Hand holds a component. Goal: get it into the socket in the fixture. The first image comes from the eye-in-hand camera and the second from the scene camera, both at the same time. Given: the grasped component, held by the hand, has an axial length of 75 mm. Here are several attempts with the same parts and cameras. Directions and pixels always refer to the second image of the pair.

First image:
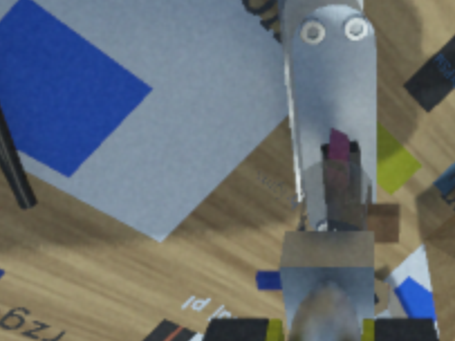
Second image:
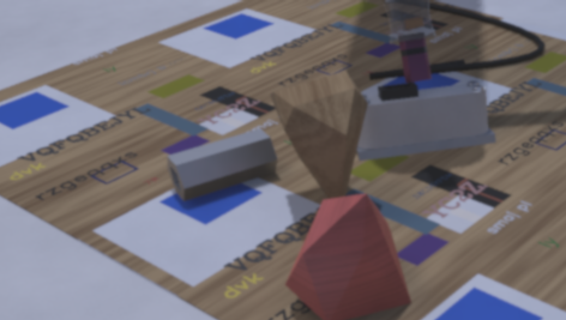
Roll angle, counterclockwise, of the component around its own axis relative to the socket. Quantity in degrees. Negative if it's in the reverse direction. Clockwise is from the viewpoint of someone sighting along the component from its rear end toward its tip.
0

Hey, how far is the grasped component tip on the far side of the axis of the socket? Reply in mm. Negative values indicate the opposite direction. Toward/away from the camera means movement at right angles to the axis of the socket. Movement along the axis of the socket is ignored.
2.7

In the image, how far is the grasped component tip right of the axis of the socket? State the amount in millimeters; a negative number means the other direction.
11.4

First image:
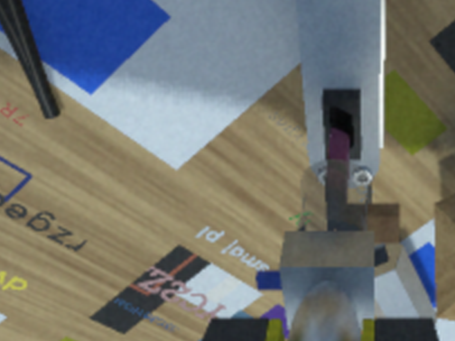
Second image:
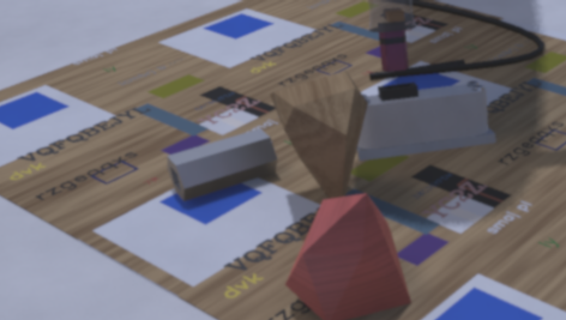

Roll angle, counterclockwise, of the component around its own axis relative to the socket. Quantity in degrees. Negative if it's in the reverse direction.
0

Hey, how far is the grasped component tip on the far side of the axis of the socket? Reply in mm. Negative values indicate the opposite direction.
0.0

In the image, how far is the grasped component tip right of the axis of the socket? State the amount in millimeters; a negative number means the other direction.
0.0

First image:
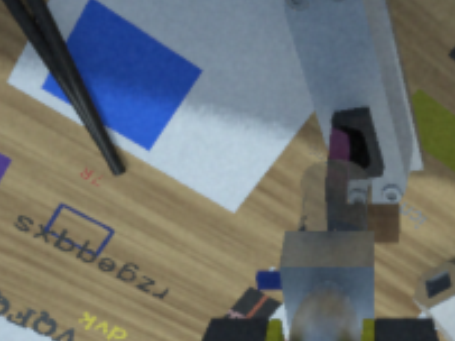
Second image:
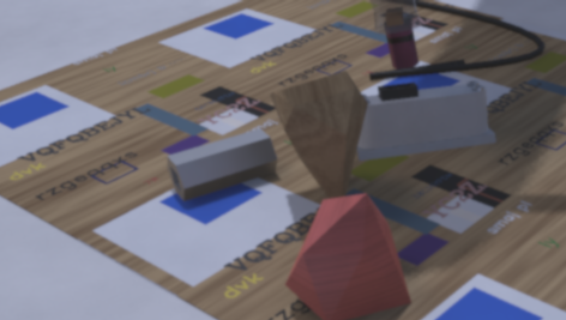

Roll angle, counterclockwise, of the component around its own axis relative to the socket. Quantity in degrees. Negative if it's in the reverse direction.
-14

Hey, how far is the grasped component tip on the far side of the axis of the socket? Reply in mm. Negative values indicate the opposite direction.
2.3

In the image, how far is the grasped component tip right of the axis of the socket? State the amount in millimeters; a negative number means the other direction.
5.0
